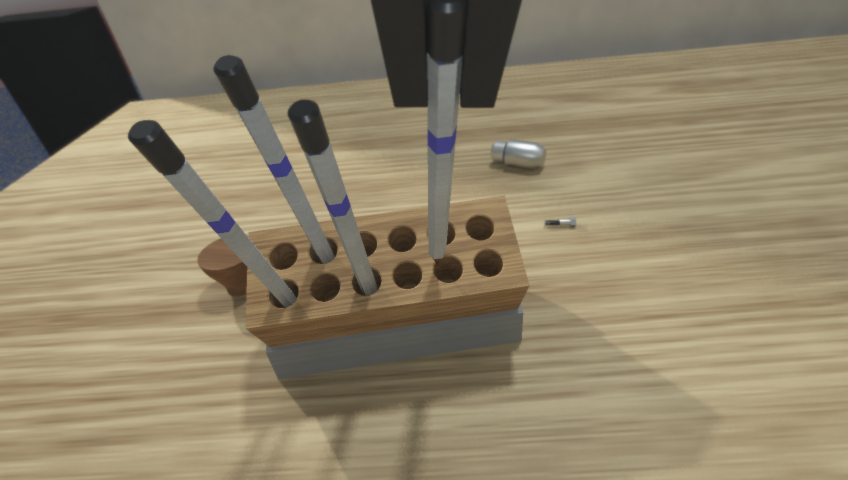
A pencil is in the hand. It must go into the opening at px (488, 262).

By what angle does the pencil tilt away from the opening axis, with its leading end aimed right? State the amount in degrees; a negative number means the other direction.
-1
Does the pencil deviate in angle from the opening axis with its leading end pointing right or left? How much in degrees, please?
left, 1 deg
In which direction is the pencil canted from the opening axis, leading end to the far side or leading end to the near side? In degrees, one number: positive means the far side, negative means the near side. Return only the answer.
4
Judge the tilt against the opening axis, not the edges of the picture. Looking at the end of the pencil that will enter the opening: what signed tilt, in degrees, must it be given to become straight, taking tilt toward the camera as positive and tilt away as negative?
4°
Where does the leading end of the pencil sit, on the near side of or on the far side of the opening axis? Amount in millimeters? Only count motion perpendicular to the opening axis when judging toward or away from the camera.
near side, 3.6 mm
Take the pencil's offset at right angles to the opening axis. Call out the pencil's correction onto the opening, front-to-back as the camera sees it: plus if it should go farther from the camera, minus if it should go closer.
+3.6 mm
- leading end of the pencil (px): (436, 262)
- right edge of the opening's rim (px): (503, 264)
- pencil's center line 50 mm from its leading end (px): (438, 209)
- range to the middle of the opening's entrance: 19.8 cm
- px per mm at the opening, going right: 2.3
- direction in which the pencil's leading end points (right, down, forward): [0.01, 0.40, 0.92]
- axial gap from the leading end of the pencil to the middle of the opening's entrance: 1.2 mm
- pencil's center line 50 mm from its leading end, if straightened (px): (436, 201)
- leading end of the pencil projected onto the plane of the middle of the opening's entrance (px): (436, 264)
